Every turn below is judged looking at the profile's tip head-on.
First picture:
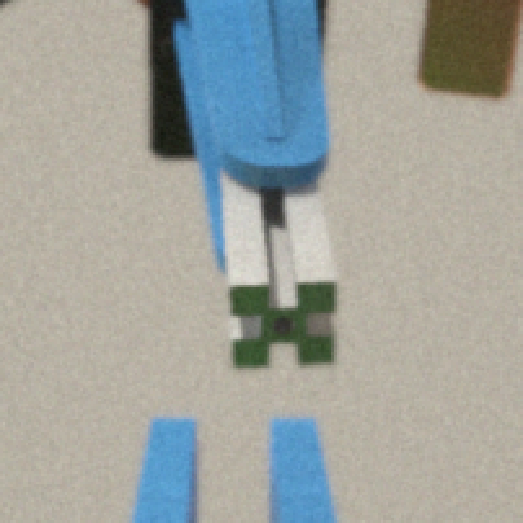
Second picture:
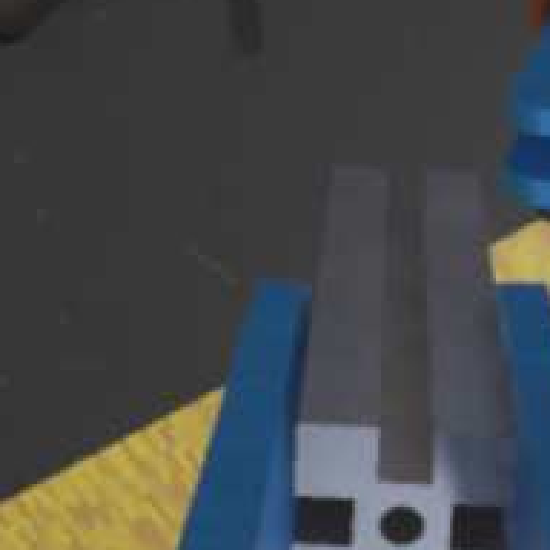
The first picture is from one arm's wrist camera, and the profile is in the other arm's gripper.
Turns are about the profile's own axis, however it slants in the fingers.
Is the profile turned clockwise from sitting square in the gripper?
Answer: no
